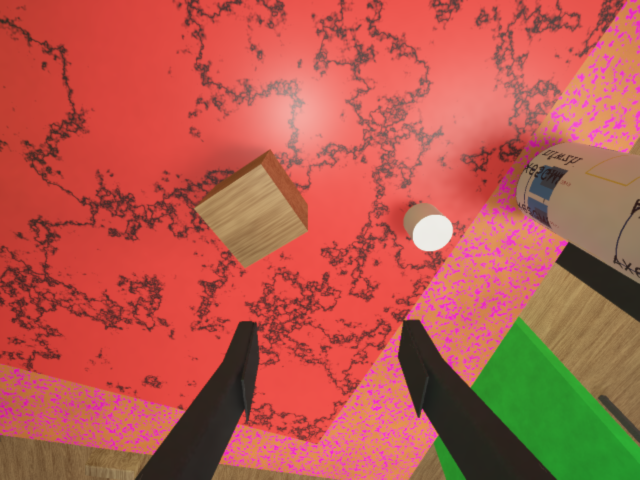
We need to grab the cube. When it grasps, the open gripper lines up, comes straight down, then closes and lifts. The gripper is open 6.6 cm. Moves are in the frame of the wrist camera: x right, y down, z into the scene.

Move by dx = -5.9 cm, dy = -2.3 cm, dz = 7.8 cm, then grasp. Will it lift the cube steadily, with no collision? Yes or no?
No

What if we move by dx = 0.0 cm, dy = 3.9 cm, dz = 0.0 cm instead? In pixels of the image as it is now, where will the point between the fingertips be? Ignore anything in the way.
(329, 422)

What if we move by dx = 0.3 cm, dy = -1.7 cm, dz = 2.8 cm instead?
(334, 292)
